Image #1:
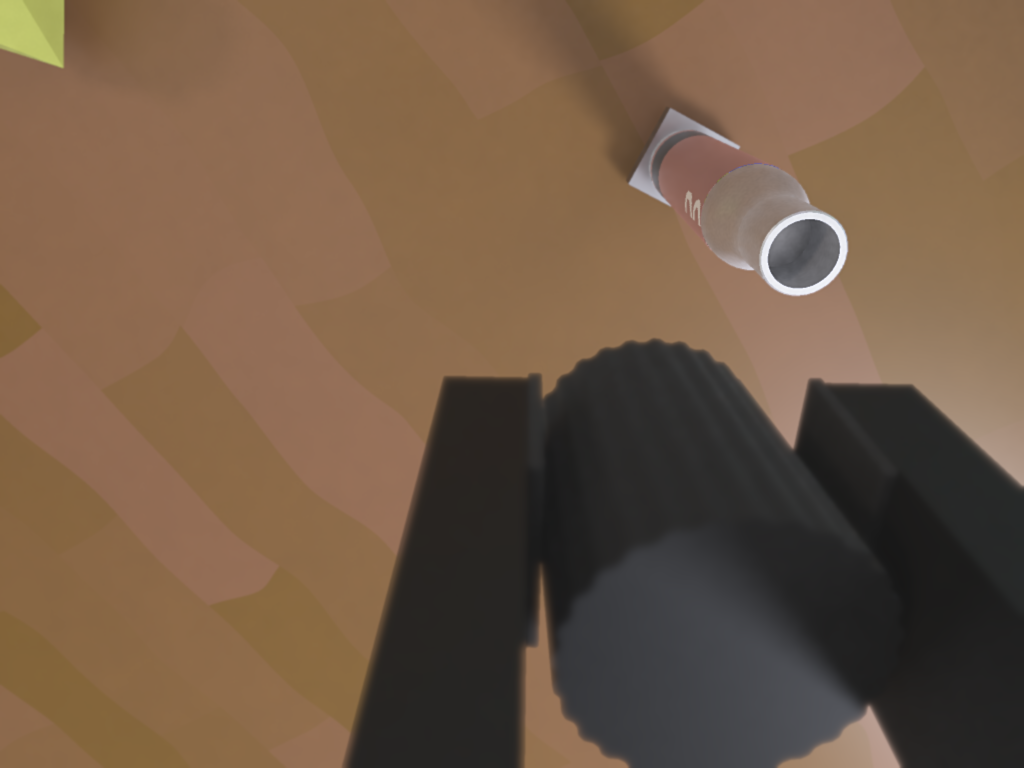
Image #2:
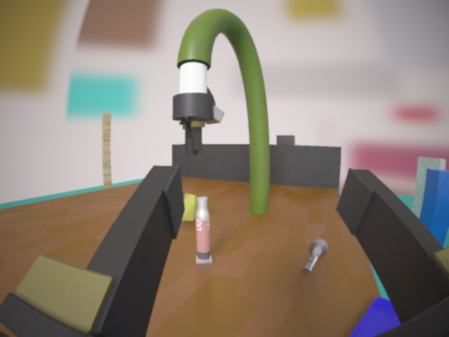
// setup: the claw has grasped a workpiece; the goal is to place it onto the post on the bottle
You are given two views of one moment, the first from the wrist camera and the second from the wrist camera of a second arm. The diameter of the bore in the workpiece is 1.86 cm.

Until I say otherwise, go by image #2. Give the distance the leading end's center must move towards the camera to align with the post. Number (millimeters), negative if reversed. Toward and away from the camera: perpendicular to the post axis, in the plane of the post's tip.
+36.7
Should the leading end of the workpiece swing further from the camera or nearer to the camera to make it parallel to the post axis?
nearer
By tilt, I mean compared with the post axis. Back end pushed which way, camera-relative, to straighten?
Away from the camera.
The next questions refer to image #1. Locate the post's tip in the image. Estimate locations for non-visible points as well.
(803, 254)
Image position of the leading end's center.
(642, 443)
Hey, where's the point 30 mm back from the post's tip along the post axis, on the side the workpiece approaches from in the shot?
(871, 304)
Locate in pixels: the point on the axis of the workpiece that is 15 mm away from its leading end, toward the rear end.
(677, 533)
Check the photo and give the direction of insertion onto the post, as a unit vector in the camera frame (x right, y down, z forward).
[0.03, -0.42, 0.91]
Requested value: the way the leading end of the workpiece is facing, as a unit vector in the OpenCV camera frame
[-0.02, -0.42, 0.91]
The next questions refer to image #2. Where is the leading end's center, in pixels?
(191, 154)
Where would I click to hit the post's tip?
(202, 198)
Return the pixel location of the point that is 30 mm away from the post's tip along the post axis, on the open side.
(202, 180)
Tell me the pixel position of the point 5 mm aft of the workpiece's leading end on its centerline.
(192, 151)
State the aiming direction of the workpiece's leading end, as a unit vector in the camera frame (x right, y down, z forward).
[-0.04, 0.99, 0.15]
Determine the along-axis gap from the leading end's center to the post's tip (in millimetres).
71.4
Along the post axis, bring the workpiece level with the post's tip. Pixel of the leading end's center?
(192, 193)
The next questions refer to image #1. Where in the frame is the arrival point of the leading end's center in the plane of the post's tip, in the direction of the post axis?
(590, 259)
